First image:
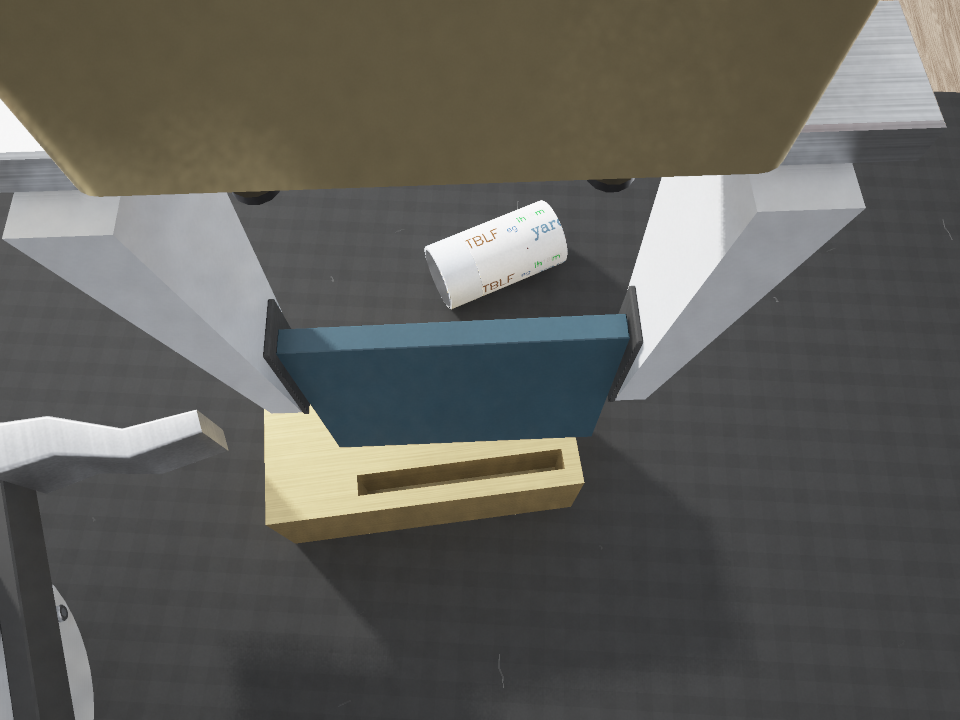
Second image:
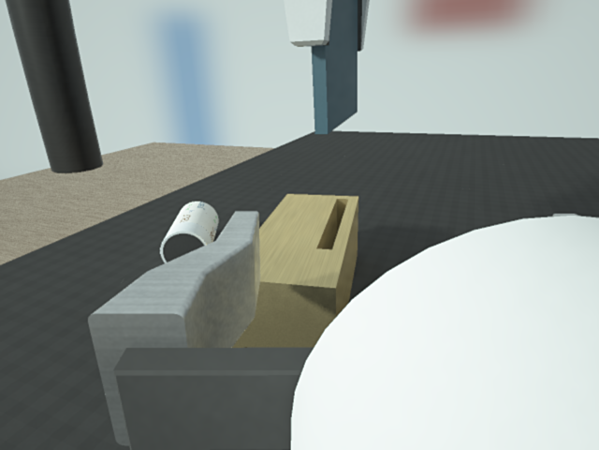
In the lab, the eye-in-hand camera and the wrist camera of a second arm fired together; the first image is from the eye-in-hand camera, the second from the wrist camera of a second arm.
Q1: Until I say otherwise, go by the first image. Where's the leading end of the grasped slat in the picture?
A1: (465, 433)
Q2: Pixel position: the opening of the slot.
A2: (461, 472)
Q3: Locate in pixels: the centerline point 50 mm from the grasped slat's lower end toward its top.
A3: (454, 348)
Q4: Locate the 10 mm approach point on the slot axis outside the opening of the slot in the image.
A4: (460, 463)
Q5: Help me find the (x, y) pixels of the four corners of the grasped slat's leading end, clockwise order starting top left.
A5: (340, 429), (589, 418), (591, 436), (340, 447)
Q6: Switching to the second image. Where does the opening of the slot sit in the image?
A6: (334, 220)
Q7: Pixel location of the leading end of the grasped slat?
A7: (339, 121)
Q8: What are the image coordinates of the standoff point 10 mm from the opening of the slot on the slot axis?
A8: (334, 200)
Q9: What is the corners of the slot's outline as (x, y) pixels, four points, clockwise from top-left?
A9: (336, 198), (348, 199), (332, 249), (316, 248)
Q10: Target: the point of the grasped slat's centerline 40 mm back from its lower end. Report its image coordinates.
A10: (337, 18)
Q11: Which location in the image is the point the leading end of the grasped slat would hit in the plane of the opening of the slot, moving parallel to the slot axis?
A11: (339, 218)
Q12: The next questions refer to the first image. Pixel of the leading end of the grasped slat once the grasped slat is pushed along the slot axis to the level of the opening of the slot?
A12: (468, 476)
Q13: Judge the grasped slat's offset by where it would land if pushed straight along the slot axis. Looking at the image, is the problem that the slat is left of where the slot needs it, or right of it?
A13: It's right of it.
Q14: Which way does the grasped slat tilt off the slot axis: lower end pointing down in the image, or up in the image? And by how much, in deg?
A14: down, 1 degree
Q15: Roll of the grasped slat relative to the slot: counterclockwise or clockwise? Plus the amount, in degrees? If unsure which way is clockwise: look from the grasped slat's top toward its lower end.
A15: clockwise, 5 degrees
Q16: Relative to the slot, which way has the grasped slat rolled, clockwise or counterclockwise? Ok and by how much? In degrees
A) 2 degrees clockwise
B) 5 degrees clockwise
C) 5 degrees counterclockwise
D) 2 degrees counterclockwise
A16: B
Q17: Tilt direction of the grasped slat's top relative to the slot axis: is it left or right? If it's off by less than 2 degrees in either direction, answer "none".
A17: none
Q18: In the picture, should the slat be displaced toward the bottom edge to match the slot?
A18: No
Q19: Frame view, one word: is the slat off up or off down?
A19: down
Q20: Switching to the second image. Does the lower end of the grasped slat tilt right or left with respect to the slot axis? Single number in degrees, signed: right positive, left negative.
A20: 1
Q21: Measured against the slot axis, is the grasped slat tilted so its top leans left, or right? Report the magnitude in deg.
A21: left, 1 degree
